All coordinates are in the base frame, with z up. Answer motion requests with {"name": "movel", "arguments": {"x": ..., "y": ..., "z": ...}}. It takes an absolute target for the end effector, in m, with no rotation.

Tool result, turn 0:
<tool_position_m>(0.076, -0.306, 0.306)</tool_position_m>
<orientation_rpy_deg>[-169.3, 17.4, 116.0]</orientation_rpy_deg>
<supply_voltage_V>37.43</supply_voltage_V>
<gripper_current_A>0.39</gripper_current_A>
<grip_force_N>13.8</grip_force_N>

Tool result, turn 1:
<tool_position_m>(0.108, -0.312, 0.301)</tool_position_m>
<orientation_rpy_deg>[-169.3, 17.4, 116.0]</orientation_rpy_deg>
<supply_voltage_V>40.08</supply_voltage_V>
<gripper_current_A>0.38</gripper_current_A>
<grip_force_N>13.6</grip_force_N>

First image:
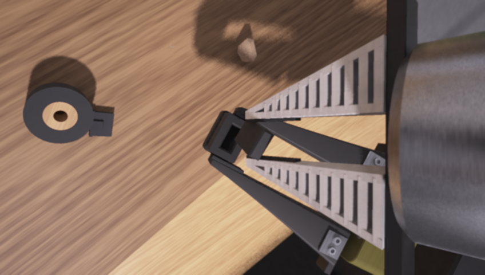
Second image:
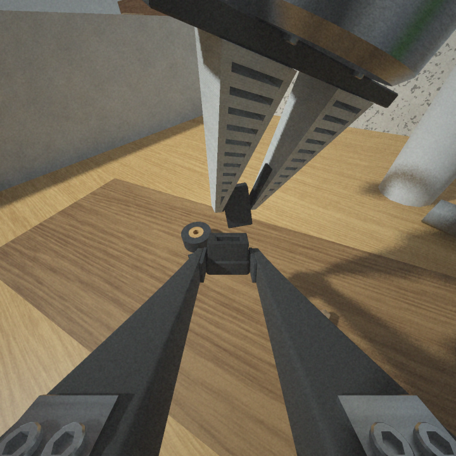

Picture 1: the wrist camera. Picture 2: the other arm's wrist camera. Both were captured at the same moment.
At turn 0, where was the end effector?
(0.076, -0.306, 0.306)
